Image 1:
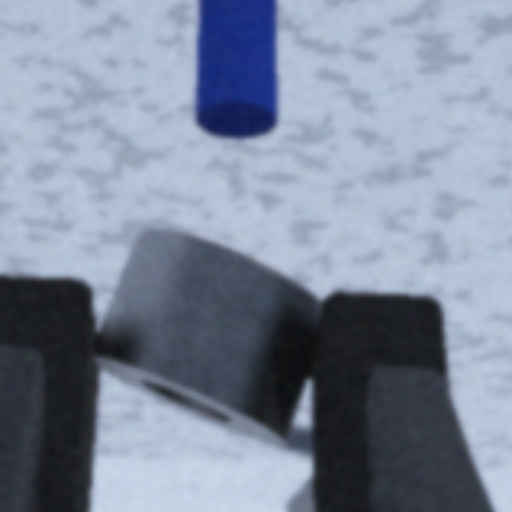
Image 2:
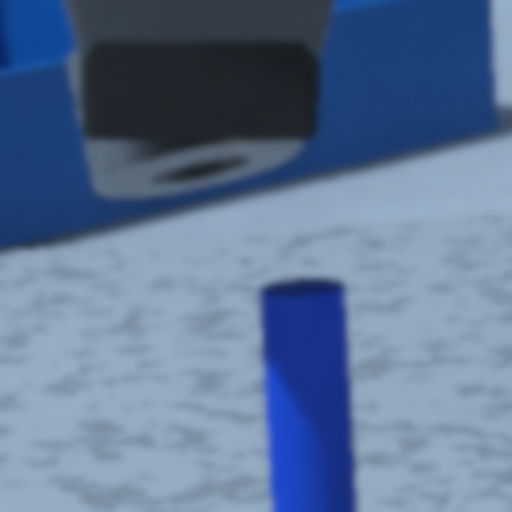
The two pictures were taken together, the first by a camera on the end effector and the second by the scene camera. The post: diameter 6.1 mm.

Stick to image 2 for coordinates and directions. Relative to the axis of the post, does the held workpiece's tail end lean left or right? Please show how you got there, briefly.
Leading end at x=200, y=170
10 mm back along its center line: x=169, y=33
If it were straight, that would be at x=191, y=28
The difference has a component of 23.0 px left
At about 14.42 px/mm, that's 23.0 / 14.42 = 1.6 mm
Its tail end leans asin(1.6 / 10) = 9° that way, so its leading end points right
Answer: Left
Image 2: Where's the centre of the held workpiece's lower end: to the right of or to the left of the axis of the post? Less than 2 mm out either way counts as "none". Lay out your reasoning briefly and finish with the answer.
Leading end at x=200, y=170, post at x=302, y=286
Gap along the axis ≈ 8.7 mm
Pushed straight on, it lands at x=207, y=292
Its miss has a component of 94.5 px left
Scale that way ≈ 14.29 px/mm
Offset = 94.5 / 14.29 = 6.6 mm
Answer: Left
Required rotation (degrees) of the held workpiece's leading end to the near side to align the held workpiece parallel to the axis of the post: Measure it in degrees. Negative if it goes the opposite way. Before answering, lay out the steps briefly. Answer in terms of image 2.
If it were straight, the held workpiece would be seen about 80° from end-on
It's seen about 100° from end-on
Its tail end leans 100 - 80 = 20° to the far side, so its leading end points to the near side
Answer: -20
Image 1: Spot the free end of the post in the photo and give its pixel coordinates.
x=236, y=120
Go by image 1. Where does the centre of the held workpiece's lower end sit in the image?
x=232, y=270
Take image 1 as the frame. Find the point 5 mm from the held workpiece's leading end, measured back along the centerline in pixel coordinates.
x=208, y=338
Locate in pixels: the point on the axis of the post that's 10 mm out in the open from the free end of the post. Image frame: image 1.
x=234, y=254
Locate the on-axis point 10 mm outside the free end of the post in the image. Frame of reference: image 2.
x=294, y=146
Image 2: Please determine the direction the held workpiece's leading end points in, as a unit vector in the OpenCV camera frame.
[0.22, 0.96, -0.15]
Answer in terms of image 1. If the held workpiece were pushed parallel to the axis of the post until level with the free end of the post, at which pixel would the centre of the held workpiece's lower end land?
x=234, y=160
